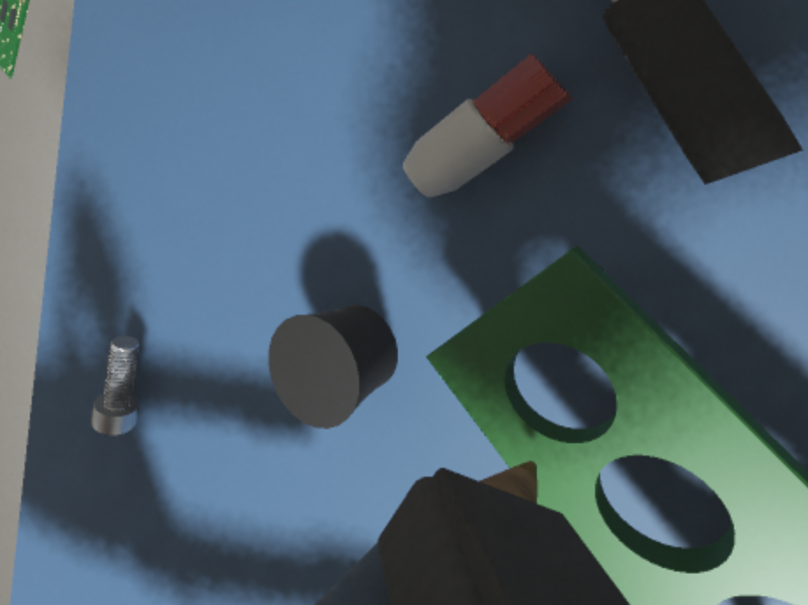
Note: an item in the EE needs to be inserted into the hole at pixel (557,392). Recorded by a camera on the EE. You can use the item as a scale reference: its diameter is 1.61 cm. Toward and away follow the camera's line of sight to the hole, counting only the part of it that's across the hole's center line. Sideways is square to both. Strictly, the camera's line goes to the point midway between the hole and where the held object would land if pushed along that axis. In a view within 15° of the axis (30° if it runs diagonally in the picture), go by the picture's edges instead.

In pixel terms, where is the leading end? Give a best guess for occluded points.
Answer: [532, 465]
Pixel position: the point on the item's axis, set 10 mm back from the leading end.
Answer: [518, 487]
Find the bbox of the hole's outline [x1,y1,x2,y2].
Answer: [504, 342, 616, 443]
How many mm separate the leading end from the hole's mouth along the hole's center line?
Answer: 4.3 mm
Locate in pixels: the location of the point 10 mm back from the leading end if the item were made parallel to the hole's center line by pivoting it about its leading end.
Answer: [517, 493]
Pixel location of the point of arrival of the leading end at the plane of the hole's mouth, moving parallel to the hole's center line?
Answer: [537, 455]
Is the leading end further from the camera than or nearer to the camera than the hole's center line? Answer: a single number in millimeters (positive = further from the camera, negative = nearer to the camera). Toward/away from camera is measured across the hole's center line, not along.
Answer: 12.7
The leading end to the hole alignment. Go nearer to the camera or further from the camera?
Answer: Nearer
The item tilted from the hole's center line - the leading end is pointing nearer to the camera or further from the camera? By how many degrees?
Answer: Further, 5.4°
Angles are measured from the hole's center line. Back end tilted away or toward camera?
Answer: toward
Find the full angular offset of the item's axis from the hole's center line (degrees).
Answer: 5.6°
